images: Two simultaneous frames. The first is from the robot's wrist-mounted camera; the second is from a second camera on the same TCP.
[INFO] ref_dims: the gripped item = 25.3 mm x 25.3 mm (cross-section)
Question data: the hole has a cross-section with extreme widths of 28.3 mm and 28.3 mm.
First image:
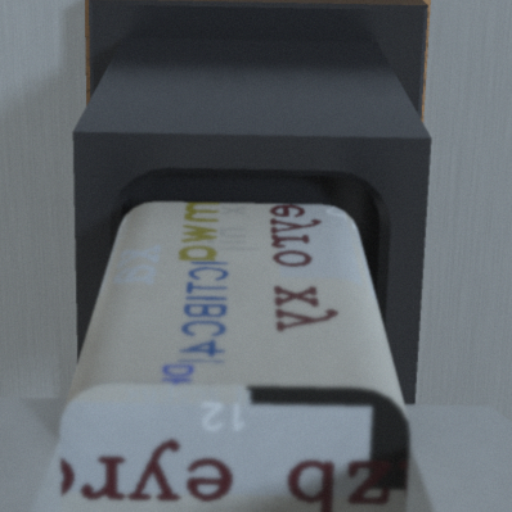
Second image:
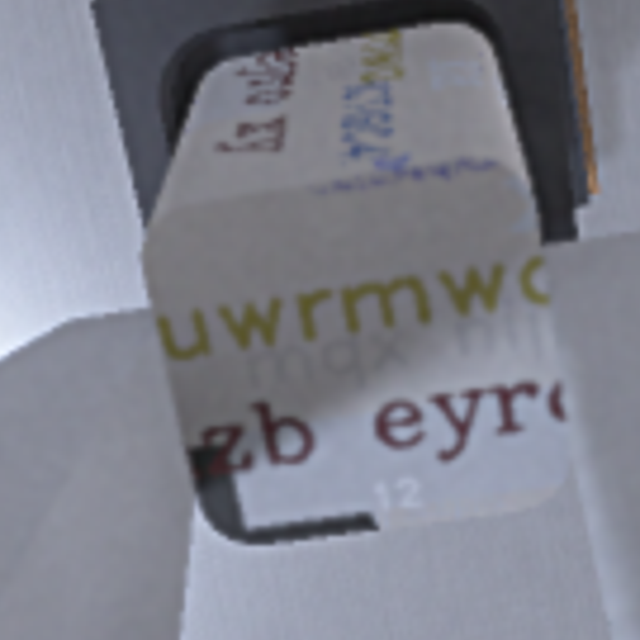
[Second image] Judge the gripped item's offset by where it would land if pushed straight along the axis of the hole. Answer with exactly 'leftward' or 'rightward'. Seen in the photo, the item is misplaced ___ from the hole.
rightward
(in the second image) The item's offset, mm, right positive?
1.2 mm
